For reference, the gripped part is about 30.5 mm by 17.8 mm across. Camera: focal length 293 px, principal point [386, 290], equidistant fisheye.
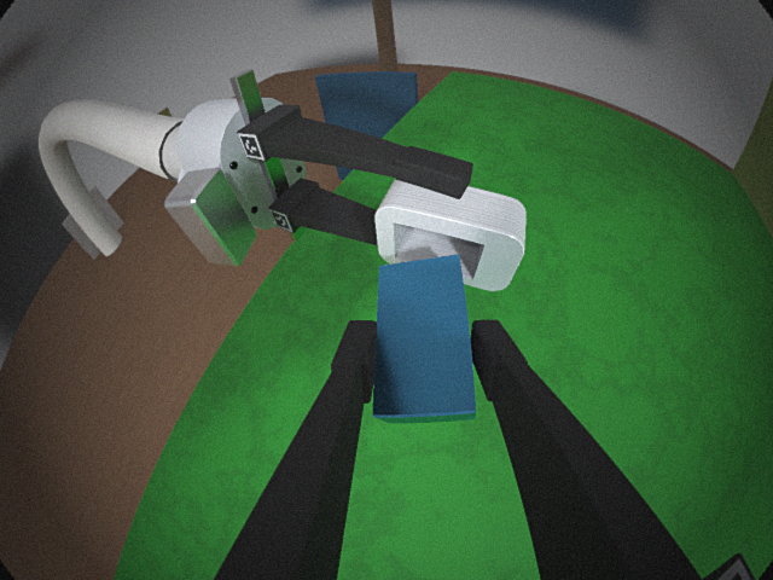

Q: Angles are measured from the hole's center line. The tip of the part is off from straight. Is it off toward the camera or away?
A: away
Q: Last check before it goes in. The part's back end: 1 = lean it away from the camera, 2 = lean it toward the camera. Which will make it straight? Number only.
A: 1
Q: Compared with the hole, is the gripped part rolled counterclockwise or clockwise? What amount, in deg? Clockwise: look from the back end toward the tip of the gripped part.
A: Counterclockwise, 14°
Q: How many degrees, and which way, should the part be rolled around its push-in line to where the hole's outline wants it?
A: 14° clockwise.
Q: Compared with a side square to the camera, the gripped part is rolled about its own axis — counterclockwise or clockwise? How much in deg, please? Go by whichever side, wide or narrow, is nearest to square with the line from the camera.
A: Counterclockwise, 9°
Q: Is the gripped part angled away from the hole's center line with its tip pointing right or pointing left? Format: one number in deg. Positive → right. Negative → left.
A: -18
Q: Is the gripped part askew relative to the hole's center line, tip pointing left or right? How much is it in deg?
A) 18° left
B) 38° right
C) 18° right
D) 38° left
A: A
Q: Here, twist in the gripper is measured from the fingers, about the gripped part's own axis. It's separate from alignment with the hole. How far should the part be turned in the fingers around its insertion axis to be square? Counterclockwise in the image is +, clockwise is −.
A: -14°
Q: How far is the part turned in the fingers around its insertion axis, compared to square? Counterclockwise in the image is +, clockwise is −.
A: 14°
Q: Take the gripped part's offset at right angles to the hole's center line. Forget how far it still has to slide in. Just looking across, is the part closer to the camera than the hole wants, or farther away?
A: farther away
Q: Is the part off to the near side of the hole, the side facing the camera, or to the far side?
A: far
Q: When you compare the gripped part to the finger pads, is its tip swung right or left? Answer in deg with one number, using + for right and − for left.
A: 0
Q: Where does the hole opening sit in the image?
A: [435, 252]
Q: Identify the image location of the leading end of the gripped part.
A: [422, 272]
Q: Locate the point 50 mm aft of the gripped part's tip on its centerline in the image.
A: [427, 399]
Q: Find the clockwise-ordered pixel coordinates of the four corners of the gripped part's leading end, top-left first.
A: [381, 265], [457, 254], [460, 278], [393, 287]
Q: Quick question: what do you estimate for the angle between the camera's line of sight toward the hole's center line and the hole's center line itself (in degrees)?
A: 50°
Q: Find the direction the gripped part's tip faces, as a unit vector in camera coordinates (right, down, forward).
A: [0.03, -0.84, 0.54]
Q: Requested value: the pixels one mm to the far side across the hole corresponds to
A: 1.6
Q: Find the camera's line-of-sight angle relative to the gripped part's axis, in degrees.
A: 54°
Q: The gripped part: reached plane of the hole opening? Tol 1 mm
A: No
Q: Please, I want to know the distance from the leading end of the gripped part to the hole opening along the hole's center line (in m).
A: 0.0089 m
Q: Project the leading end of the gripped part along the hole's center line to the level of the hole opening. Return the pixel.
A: [428, 255]
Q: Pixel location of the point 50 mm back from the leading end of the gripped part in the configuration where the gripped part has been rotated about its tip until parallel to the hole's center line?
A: [379, 392]
